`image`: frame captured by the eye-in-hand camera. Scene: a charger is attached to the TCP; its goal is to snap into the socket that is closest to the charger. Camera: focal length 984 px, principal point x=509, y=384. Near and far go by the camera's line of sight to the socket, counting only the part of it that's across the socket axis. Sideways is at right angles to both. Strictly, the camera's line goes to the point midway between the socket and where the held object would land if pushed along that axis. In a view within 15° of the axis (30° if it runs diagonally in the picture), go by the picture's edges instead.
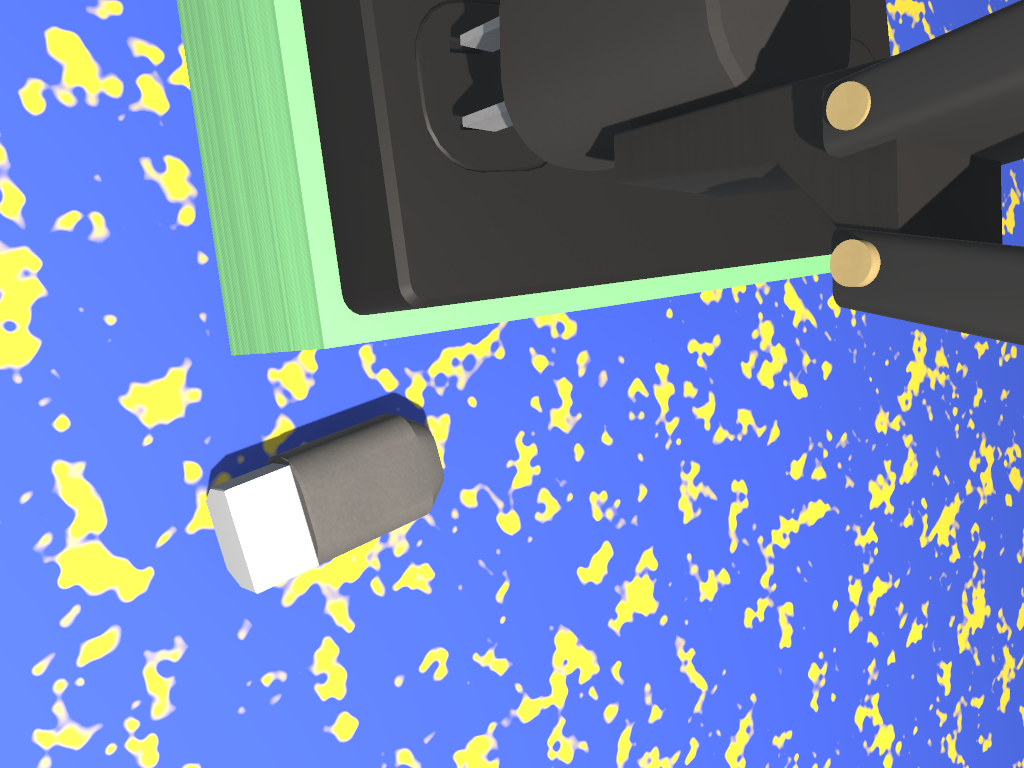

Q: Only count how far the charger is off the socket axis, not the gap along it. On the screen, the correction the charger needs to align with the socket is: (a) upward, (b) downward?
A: (a) upward
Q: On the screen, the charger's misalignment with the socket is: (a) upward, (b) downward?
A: (b) downward
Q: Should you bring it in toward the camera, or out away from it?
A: Out away from it
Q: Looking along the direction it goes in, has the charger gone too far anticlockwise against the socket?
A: No
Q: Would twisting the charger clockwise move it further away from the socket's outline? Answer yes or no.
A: Yes
